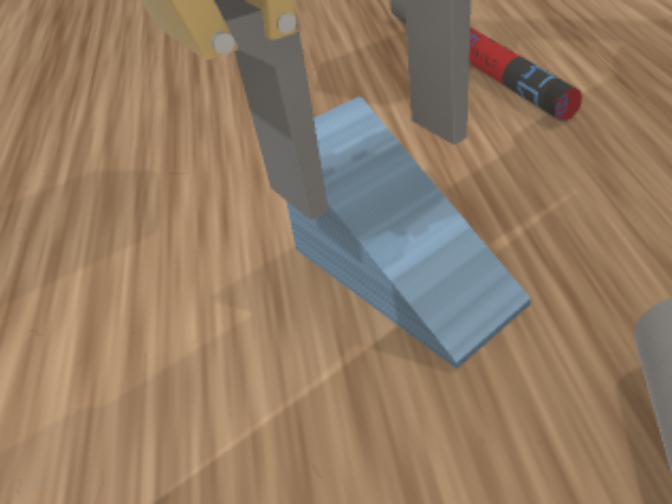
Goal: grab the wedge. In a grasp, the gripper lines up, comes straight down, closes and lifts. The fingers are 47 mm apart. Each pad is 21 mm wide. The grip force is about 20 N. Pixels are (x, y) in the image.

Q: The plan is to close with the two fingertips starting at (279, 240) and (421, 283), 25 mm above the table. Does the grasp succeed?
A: No.
